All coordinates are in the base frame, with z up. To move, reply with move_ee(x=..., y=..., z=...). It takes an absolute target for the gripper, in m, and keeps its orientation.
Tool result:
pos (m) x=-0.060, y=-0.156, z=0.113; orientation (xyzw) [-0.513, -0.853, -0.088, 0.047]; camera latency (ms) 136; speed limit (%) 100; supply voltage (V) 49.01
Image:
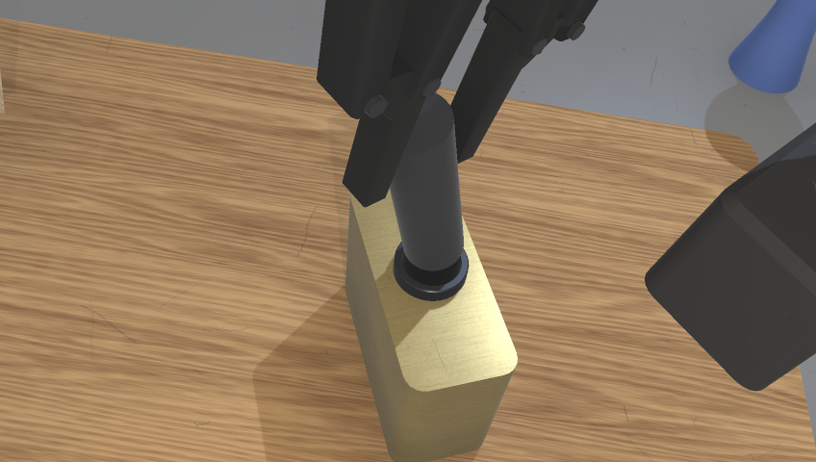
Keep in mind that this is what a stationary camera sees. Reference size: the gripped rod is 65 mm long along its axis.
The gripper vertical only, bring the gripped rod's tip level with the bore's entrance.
move_ee(x=-0.060, y=-0.156, z=0.106)
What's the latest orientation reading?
[-0.513, -0.853, -0.088, 0.047]
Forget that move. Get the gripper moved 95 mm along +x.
move_ee(x=0.035, y=-0.156, z=0.113)
